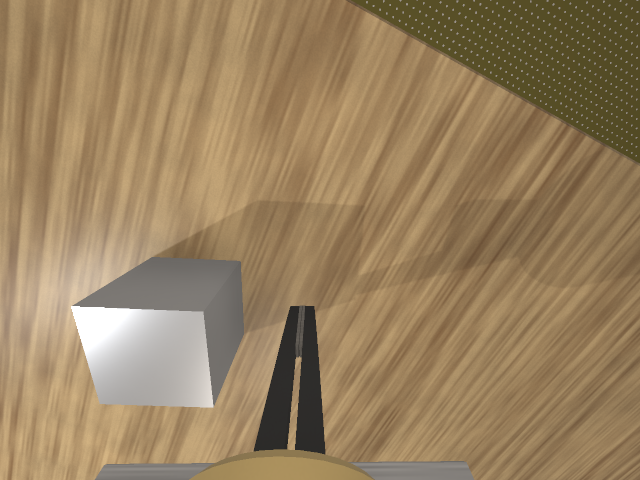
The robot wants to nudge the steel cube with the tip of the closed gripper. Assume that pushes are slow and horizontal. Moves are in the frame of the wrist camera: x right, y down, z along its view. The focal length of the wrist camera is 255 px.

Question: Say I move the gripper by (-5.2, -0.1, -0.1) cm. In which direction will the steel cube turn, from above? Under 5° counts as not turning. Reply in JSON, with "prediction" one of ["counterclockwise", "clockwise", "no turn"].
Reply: {"prediction": "no turn"}

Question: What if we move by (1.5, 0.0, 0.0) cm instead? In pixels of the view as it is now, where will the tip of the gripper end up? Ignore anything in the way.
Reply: (326, 310)
